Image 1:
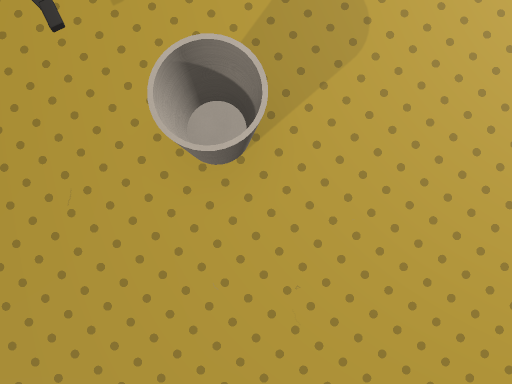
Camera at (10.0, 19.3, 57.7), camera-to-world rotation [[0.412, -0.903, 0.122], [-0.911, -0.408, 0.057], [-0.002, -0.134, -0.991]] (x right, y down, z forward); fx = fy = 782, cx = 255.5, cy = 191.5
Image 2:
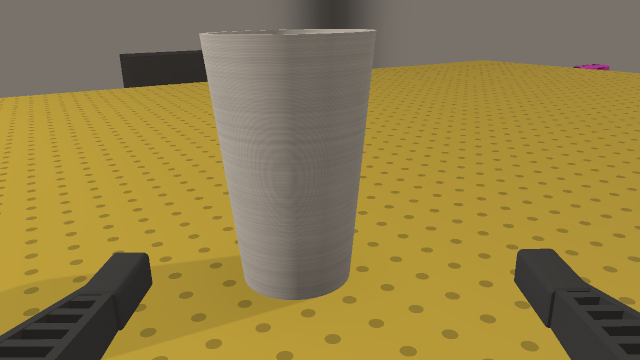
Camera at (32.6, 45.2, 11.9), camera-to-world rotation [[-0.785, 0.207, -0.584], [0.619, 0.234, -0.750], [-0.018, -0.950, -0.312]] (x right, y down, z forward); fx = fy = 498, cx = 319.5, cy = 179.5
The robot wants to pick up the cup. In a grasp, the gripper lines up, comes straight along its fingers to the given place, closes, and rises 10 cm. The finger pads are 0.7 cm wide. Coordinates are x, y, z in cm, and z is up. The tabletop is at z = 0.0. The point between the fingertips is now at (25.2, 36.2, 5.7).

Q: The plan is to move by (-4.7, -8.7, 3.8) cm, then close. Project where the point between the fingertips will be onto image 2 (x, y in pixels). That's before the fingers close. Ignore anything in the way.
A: (284, 77)

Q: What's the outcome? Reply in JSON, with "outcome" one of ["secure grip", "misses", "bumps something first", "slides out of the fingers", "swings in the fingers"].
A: {"outcome": "secure grip"}

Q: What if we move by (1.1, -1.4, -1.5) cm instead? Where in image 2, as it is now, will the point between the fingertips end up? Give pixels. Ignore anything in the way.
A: (270, 309)

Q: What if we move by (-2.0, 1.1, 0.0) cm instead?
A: (413, 258)
